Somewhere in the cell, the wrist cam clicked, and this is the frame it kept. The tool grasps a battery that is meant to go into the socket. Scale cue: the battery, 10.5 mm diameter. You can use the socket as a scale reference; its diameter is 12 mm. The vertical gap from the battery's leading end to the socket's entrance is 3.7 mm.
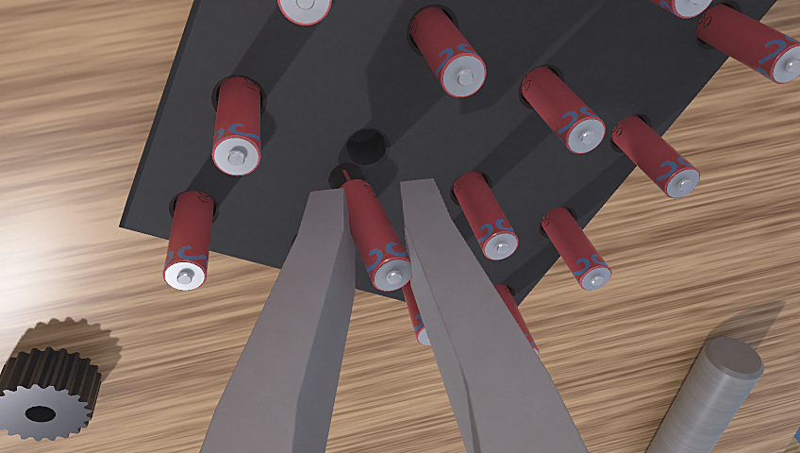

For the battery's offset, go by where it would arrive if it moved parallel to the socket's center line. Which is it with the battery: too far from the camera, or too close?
Too far from the camera, 5.3 mm.
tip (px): (345, 177)
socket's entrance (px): (366, 149)
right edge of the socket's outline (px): (386, 144)
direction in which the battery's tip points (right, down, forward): [-0.33, -0.58, 0.74]
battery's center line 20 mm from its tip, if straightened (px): (354, 218)
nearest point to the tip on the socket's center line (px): (368, 155)
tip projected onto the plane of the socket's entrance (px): (344, 170)
